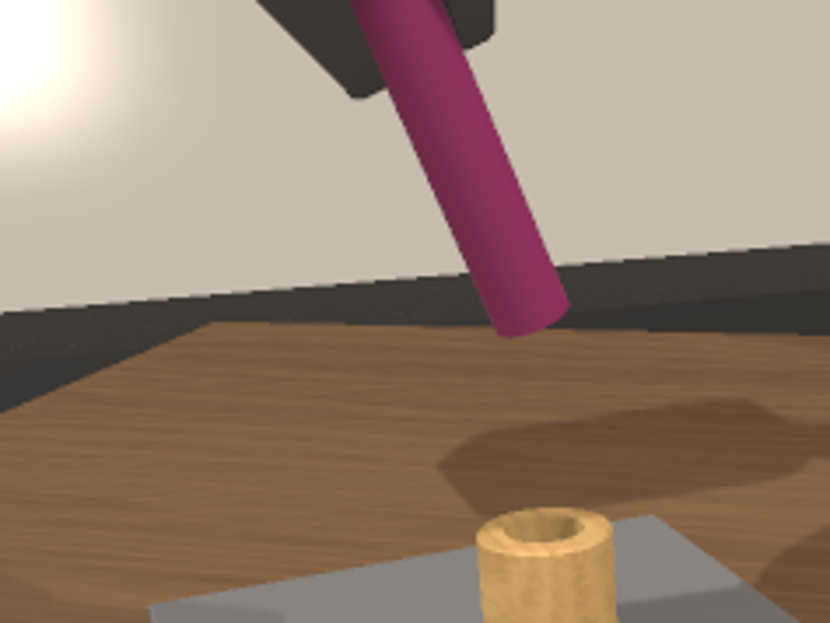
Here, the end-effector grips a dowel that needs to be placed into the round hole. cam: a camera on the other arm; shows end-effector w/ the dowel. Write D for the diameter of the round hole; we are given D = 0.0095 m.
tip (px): (532, 317)
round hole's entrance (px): (544, 528)
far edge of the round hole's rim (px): (543, 515)
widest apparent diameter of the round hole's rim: 80 px
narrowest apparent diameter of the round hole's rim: 27 px
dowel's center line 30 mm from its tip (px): (421, 62)
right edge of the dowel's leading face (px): (569, 303)
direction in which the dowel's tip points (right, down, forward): [0.37, 0.78, 0.51]
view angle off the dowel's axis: 70°
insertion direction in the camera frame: [0.06, 0.92, 0.39]
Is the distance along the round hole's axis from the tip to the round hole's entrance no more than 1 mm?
no
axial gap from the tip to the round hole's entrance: 24.7 mm
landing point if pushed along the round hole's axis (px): (546, 525)
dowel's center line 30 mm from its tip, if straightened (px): (513, 33)
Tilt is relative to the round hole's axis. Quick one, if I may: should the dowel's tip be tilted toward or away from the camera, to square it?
Toward
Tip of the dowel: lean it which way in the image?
Left
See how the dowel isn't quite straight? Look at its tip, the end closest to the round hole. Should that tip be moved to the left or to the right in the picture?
Left
